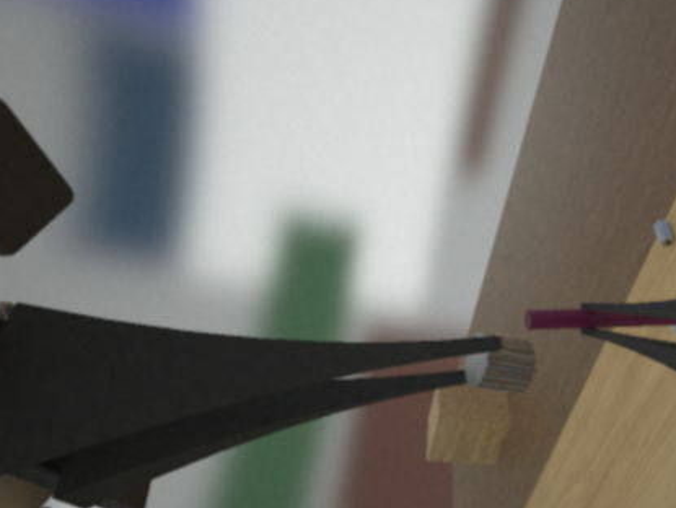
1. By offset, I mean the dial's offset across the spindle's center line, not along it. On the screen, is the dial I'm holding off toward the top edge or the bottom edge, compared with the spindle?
bottom

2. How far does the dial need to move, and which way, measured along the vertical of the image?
15 mm toward the top

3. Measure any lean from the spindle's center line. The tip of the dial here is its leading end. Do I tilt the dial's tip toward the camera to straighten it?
Yes.

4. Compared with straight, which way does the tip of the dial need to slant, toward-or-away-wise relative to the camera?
Toward the camera

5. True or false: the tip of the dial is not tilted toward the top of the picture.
True
